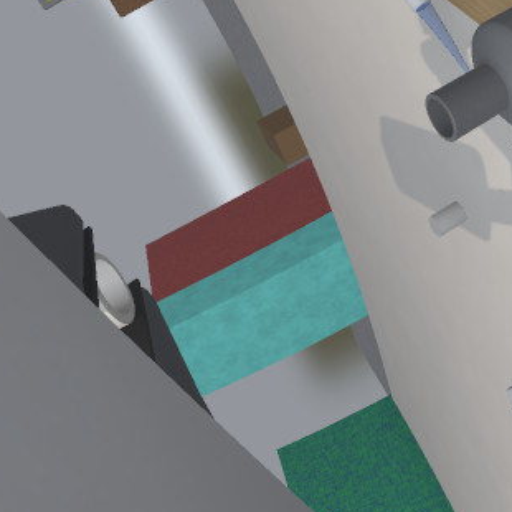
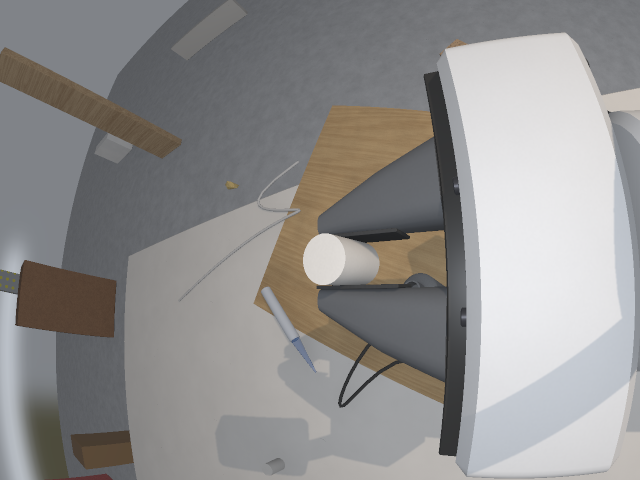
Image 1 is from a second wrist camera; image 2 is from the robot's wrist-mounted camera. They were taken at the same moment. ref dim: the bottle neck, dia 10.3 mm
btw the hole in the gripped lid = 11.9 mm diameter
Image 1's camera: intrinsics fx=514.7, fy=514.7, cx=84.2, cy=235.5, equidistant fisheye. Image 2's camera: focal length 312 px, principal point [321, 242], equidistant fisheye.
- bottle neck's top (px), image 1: [440, 118]
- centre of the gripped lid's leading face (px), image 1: [112, 286]
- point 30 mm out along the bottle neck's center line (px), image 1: [315, 188]
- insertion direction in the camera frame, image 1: [0.85, -0.46, -0.26]
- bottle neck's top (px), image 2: [411, 288]
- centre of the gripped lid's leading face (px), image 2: [360, 263]
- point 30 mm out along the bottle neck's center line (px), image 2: [395, 282]
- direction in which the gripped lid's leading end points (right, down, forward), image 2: [0.59, 0.12, 0.80]
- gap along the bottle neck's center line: 7.26 cm
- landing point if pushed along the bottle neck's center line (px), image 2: [411, 286]
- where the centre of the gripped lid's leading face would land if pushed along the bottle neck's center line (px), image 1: [438, 111]

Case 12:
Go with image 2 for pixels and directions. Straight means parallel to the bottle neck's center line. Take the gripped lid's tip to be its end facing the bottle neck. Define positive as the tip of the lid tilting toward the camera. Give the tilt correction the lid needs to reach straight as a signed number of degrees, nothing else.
-2

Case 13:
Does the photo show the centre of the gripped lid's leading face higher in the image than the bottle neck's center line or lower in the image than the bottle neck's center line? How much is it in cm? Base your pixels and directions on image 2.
0.15 cm higher

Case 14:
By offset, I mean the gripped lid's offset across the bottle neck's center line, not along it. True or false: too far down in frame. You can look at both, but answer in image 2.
False

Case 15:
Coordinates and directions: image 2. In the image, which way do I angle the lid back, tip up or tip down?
Tip down

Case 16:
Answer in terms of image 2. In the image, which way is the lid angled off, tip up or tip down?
Tip up

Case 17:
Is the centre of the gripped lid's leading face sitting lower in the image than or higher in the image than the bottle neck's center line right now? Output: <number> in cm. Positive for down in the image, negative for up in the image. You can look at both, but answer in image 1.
-0.13

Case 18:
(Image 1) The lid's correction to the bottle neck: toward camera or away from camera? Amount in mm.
Away from camera, 0.9 mm.
